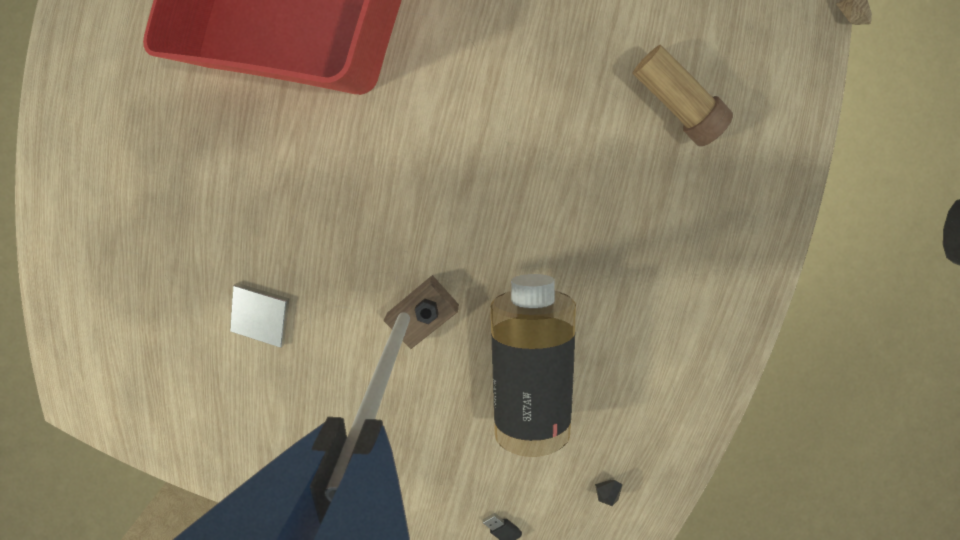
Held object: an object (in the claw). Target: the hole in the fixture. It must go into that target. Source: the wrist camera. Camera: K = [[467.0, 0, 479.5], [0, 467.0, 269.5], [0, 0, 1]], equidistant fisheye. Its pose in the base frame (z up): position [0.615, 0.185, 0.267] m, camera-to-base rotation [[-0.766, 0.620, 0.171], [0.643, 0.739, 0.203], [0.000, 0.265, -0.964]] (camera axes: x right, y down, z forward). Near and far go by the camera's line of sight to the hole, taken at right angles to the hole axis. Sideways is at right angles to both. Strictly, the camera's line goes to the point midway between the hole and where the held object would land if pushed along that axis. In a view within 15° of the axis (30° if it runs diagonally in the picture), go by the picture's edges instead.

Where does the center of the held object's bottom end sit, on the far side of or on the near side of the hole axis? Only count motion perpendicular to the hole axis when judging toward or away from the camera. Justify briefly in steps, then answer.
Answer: Tip at (403, 318), hole at (425, 313)
Gap along the axis ≈ 24.9 mm
Pushed straight in, it lands at (410, 302)
Its miss has a component of 5.5 px to the near side
Scale that way ≈ 1.65 px/mm
Offset = 5.5 / 1.65 = 3.3 mm
So: Near side

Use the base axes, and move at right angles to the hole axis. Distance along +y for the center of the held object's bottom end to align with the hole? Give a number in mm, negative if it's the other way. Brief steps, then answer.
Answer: Move right ≈ 10.3 mm, along [-0.48, 0.88, 0.00]
Move to the far side ≈ 3.3 mm, along [0.88, 0.48, 0.00]
y: 10.3 × 0.88 + 3.3 × 0.48 = 10.6 mm
So: 10.6

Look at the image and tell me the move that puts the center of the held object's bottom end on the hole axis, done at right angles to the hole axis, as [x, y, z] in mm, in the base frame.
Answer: [-2.0, 10.6, 0.0]

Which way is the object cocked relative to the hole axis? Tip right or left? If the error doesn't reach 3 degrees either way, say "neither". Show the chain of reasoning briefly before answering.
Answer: Tip at (403, 318)
50 mm back along its center line: (387, 360)
If it were straight, that would be at (385, 361)
The difference has a component of 1.0 px right
At about 2.42 px/mm, that's 1.0 / 2.42 = 0.4 mm
Its rear end leans asin(0.4 / 50) = 0° that way
So: neither

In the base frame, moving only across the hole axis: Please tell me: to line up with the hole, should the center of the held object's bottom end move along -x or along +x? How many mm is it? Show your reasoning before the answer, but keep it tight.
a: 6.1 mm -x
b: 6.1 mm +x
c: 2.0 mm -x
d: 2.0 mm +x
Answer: Move right ≈ 10.3 mm, along [-0.48, 0.88, 0.00]
Move to the far side ≈ 3.3 mm, along [0.88, 0.48, 0.00]
x: 10.3 × -0.48 + 3.3 × 0.88 = -2.0 mm
So: c

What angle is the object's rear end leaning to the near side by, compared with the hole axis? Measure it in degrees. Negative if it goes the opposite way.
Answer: 1
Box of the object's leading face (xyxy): [397, 312, 410, 324]
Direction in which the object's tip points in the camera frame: [-0.01, -0.26, 0.97]
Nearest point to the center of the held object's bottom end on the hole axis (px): (420, 330)
